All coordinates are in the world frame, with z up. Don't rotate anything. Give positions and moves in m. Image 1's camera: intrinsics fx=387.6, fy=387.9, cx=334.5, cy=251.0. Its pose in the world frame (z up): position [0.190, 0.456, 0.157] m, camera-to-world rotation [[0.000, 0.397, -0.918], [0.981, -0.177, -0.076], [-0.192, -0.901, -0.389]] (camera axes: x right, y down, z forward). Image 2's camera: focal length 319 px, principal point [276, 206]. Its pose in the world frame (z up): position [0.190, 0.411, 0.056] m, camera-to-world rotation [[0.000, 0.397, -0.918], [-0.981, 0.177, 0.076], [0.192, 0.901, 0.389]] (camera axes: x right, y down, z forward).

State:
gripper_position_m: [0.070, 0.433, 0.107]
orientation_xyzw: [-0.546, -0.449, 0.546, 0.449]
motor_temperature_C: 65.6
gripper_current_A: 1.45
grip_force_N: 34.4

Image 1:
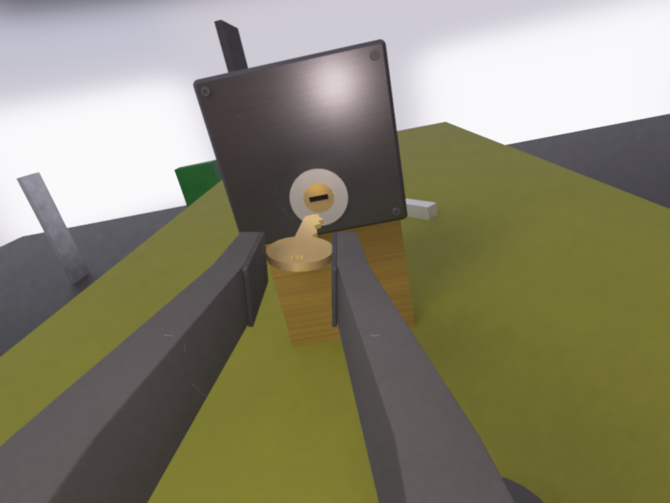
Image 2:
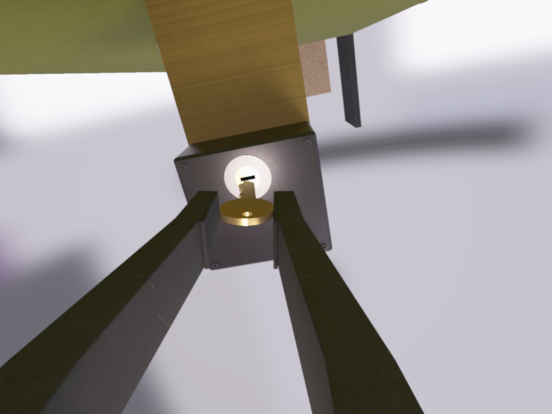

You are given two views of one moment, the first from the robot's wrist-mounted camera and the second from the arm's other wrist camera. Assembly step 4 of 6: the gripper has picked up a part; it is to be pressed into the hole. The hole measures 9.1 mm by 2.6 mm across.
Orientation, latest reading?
[-0.546, -0.449, 0.546, 0.449]
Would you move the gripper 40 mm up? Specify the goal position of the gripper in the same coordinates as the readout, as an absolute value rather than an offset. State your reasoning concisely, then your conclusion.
Now at [0.070, 0.433, 0.107]
Move by [0.000, 0.000, 0.040]
x: 0.070 + 0.000 = 0.070
y: 0.433 + 0.000 = 0.433
z: 0.107 + 0.040 = 0.147
Final answer: [0.070, 0.433, 0.147]
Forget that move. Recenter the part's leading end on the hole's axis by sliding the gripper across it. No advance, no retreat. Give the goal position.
[0.070, 0.434, 0.110]
